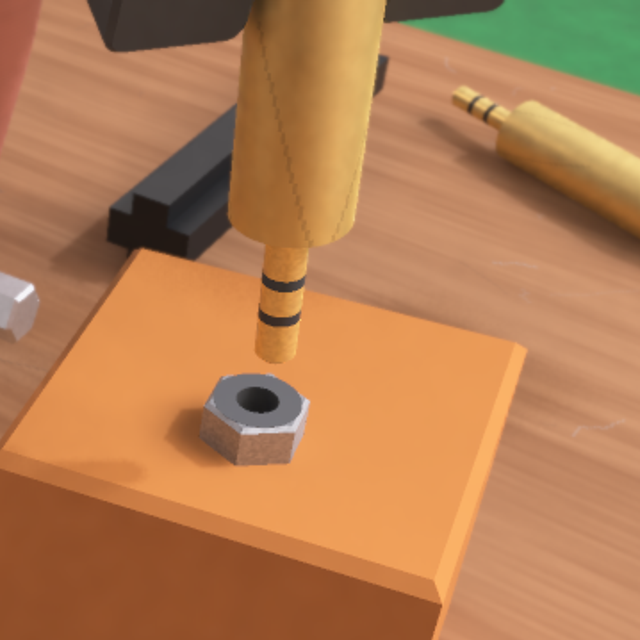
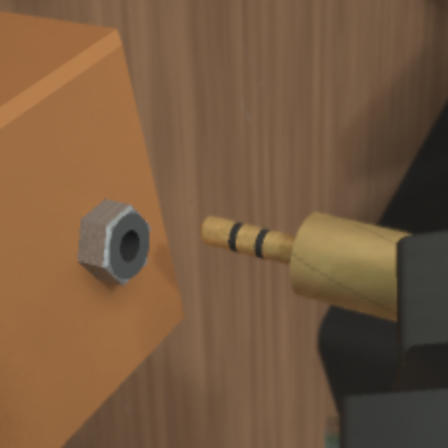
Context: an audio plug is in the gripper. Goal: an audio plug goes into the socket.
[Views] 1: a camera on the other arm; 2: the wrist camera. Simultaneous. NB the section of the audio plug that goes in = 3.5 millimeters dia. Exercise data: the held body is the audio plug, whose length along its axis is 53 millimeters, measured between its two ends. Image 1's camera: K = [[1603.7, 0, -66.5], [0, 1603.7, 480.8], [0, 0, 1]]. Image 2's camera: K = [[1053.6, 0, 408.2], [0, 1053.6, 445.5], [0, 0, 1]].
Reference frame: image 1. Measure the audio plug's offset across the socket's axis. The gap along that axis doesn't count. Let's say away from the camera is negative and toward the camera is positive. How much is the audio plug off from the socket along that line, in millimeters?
+4.6 mm
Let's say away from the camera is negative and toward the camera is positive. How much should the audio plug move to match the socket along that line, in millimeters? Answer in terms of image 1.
-4.6 mm
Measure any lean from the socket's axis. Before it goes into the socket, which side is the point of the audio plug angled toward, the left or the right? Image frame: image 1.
It's angled toward the right.
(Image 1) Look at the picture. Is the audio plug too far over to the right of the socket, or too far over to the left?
right
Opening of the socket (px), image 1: [257, 400]
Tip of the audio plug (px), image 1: [274, 355]
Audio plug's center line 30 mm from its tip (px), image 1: [312, 27]
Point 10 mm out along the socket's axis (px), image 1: [273, 310]
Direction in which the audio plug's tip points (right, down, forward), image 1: [0.05, 0.76, 0.65]
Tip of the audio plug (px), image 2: [205, 229]
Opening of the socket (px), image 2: [129, 246]
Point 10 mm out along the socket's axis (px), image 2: [199, 262]
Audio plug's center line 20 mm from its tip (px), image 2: [355, 266]
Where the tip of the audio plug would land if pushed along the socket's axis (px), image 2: [146, 216]
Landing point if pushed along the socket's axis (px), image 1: [260, 431]
